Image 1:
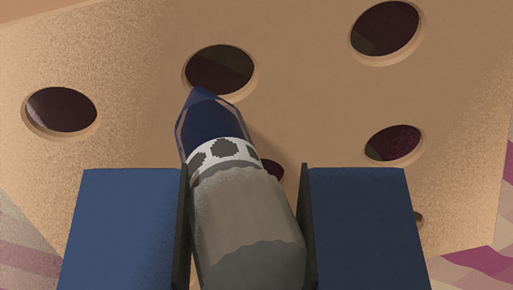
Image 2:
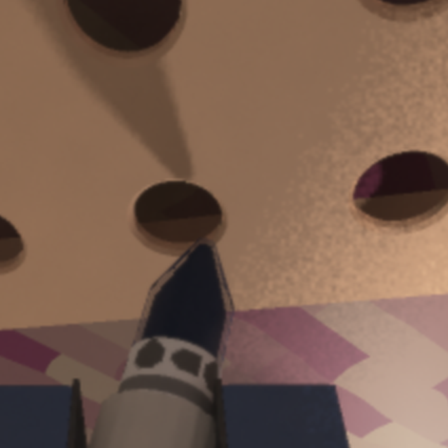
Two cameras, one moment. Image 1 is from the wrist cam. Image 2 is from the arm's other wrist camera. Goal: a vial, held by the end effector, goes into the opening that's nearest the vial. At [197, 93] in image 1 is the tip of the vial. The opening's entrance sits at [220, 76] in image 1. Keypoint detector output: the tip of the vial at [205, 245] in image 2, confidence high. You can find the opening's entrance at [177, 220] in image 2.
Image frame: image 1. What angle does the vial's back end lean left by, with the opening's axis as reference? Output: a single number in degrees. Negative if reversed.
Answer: -8
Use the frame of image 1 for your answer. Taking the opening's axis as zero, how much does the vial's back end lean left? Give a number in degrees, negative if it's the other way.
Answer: -8
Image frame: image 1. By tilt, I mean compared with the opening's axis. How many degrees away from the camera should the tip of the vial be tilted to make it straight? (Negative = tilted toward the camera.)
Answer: -5°
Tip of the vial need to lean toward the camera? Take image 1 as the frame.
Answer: Yes
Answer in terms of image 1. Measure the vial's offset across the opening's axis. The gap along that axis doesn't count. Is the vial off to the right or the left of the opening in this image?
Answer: The left
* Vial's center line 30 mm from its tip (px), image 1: [244, 237]
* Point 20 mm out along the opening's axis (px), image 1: [231, 168]
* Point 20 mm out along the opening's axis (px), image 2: [164, 345]
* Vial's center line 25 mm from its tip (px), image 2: [159, 425]
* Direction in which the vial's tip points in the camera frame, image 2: [0.23, -0.83, 0.52]
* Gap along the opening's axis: 4 mm
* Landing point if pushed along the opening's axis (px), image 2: [207, 223]
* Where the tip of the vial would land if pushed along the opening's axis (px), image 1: [196, 77]
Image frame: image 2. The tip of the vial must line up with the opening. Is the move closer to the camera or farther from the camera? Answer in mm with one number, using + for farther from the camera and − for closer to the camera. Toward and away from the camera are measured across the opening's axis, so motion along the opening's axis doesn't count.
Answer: 0
